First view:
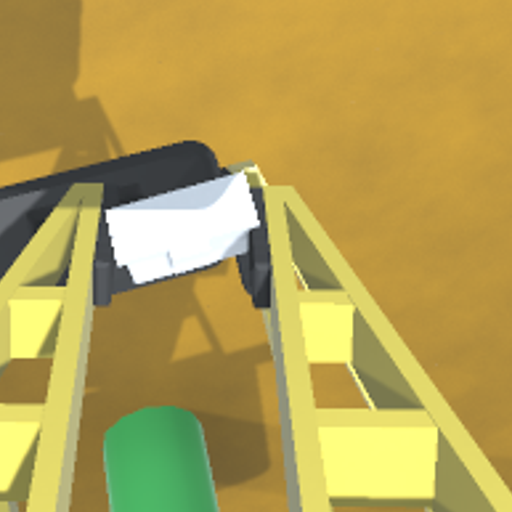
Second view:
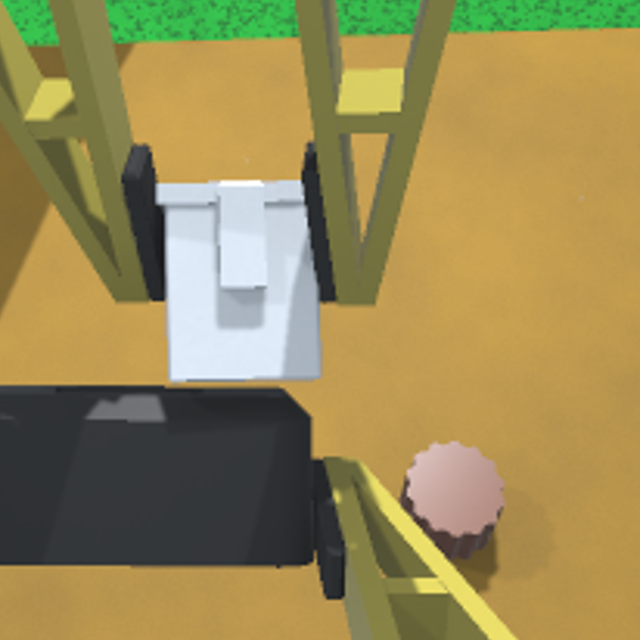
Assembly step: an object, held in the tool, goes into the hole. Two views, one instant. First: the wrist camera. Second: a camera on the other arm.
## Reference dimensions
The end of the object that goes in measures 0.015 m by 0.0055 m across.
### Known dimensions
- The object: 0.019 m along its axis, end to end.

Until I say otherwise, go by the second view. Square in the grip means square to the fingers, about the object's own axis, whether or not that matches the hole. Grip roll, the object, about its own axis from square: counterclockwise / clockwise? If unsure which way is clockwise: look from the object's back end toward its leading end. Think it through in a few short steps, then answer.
Across its leading end, its midline runs from (168, 381) to (319, 377)
Square in the fingers, that would run from (170, 379) to (319, 379)
So it's rolled about 16° counterclockwise
Answer: counterclockwise
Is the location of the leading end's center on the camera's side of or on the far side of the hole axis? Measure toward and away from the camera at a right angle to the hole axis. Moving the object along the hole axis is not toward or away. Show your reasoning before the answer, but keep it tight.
Leading end at (244, 379), hole at (129, 390)
Gap along the axis ≈ 1.8 mm
Pushed straight in, it lands at (244, 397)
Its miss has a component of 6.2 px towards the camera
Scale that way ≈ 0.96 px/mm
Offset = 6.2 / 0.96 = 6.5 mm
Answer: camera's side
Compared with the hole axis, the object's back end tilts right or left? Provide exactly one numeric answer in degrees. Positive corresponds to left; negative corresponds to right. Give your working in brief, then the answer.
Leading end at (244, 379)
10 mm back along its center line: (240, 278)
If it were straight, that would be at (243, 278)
The difference has a component of 3.0 px left
At about 9.98 px/mm, that's 3.0 / 9.98 = 0.3 mm
Its back end leans asin(0.3 / 10) = 2° that way, so its leading end points right
Answer: 2
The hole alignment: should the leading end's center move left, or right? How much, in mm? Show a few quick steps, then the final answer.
Leading end at (244, 379), hole at (129, 390)
Gap along the axis ≈ 1.8 mm
Pushed straight in, it lands at (244, 397)
Its miss has a component of 115.0 px right
Scale that way ≈ 9.84 px/mm
Offset = 115.0 / 9.84 = 11.7 mm
Answer: 11.7 mm left
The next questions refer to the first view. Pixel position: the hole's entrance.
(88, 219)
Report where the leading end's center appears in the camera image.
(186, 246)
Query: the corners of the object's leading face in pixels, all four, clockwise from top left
(124, 241), (236, 209), (248, 252), (135, 285)
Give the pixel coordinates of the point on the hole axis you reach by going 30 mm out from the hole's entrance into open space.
(69, 169)
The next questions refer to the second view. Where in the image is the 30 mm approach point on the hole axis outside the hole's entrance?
(131, 104)
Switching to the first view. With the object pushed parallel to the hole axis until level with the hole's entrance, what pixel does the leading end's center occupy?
(186, 248)
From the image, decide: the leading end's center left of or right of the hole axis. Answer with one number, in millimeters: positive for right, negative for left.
12.8
